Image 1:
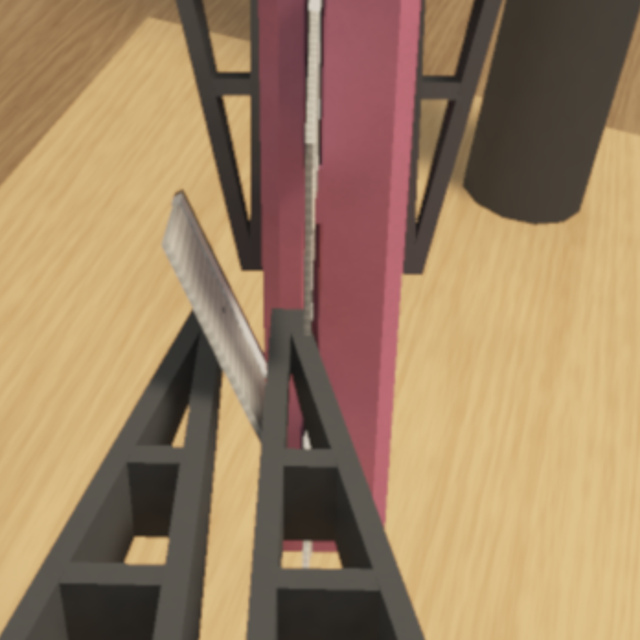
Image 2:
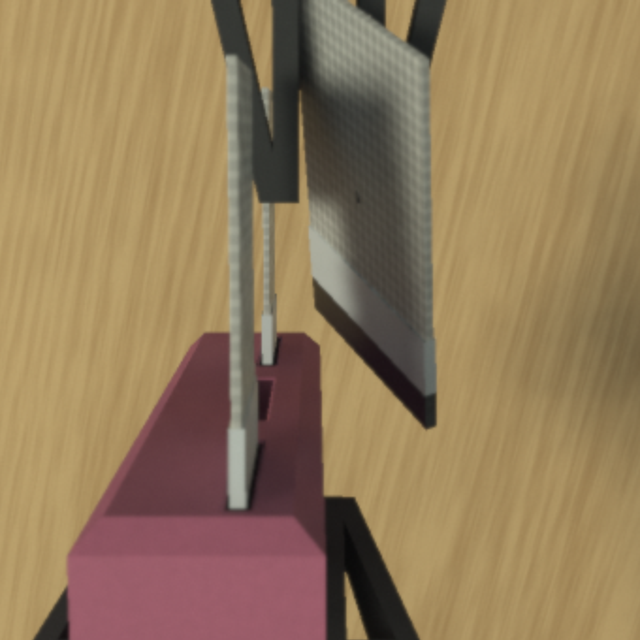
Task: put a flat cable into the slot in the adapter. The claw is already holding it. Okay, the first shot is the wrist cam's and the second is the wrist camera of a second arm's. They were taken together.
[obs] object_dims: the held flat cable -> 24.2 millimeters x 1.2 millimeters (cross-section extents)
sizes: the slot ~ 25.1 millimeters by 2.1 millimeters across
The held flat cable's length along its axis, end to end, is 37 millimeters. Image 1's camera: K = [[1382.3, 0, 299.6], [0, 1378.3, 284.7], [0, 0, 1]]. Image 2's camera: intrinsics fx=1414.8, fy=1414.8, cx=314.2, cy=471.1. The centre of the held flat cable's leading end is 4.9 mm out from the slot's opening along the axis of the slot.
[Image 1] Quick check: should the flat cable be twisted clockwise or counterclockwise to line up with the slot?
clockwise

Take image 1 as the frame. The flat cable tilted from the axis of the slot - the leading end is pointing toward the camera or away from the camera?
Away

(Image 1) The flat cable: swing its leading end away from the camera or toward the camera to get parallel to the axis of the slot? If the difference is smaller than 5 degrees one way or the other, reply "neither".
Toward

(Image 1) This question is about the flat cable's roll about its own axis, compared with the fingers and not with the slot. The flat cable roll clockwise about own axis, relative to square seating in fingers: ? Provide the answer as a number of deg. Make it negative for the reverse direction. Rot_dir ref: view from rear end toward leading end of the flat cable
-26

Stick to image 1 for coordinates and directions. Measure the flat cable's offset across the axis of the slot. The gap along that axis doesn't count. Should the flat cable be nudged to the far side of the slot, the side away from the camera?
Yes

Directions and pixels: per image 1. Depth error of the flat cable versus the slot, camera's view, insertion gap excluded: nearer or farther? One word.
nearer

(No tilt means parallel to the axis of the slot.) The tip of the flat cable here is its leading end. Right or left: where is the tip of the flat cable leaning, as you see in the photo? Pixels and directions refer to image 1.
left

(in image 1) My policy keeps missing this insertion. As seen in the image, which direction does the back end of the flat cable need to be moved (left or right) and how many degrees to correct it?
Left, 2 degrees
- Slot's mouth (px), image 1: [311, 299]
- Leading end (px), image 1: [220, 275]
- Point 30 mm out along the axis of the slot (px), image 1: [306, 462]
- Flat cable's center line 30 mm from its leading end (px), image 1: [217, 332]
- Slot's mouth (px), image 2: [260, 397]
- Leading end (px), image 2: [372, 363]
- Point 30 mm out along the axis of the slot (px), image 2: [257, 106]
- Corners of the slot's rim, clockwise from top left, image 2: [255, 377], [273, 377], [266, 420], [245, 420]
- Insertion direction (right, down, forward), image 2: [0.00, 0.97, 0.23]
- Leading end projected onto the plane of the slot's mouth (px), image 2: [371, 411]
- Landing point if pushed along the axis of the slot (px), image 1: [223, 251]
